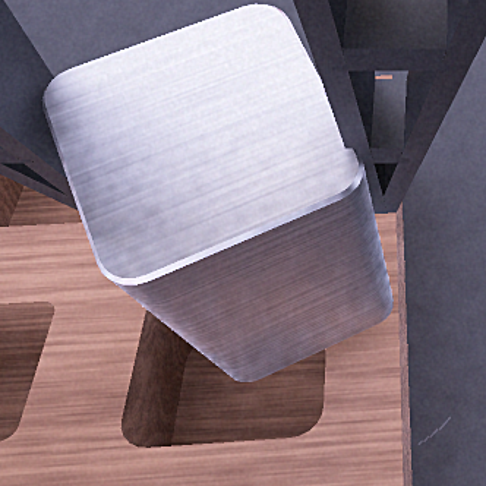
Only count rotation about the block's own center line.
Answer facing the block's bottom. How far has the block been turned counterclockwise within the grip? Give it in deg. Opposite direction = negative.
-27

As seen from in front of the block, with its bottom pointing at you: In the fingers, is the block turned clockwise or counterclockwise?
Clockwise
